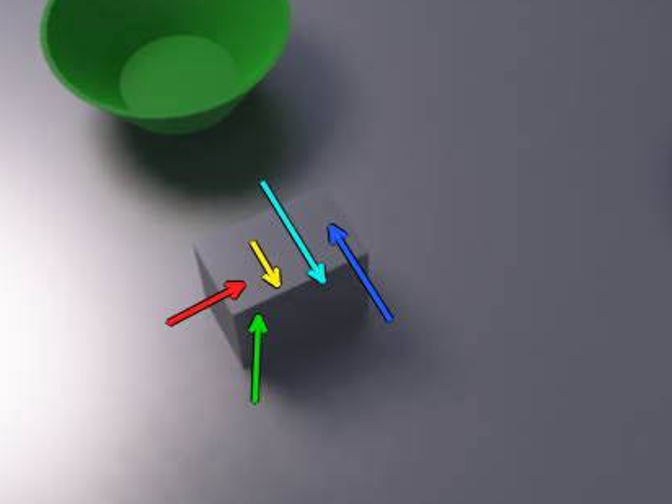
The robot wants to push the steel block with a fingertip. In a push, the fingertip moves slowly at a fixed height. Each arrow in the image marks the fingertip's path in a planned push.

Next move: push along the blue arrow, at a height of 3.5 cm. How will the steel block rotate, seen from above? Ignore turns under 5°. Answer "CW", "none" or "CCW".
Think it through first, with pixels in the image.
The push goes from (389, 319) to (331, 227).
In the image, it goes mostly up.
The center of mass is at (284, 278). Projected to the push's height, it's at (283, 272).
The push's line passes right of the center of mass.
Pushing up, right of the center of mass, turns it counterclockwise.
Answer: CCW
